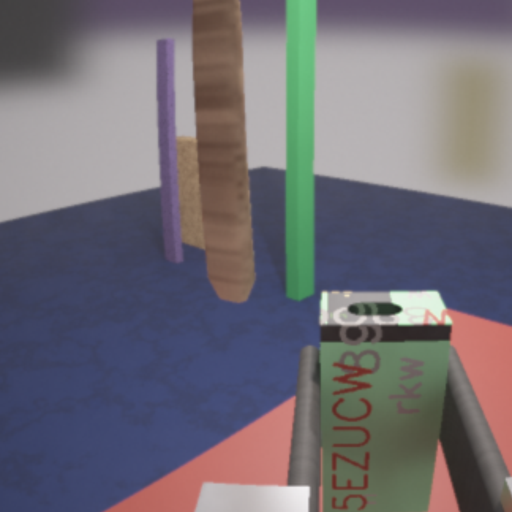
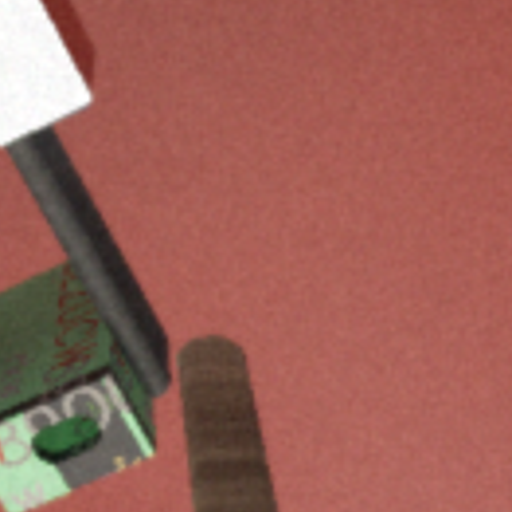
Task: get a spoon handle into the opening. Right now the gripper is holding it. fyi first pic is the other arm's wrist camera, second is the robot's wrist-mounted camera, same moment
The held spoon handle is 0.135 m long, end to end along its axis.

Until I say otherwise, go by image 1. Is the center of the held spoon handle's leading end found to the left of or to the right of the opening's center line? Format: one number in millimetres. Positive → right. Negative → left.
-28
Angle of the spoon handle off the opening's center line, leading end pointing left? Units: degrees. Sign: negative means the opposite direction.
-1
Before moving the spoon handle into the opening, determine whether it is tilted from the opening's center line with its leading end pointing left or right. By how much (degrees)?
1 degree right
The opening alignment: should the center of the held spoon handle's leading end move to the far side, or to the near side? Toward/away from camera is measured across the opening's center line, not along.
far side
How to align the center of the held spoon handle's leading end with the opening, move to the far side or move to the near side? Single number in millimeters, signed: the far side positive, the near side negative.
6
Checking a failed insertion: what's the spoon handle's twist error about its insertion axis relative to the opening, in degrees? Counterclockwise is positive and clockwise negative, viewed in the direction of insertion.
-26°
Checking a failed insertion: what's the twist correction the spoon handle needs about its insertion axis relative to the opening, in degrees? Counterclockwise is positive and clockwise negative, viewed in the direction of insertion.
26°
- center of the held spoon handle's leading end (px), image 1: (233, 297)
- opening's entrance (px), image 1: (375, 308)
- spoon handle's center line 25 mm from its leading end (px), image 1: (222, 166)
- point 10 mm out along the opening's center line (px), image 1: (376, 262)
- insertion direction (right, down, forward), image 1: [-0.01, 0.96, 0.29]
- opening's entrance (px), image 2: (66, 439)
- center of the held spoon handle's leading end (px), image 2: (208, 345)
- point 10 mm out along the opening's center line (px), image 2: (63, 475)
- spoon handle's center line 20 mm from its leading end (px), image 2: (220, 414)
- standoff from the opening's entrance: 6 mm
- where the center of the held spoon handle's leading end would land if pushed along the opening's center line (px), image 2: (206, 327)
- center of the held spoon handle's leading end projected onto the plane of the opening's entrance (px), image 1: (235, 324)
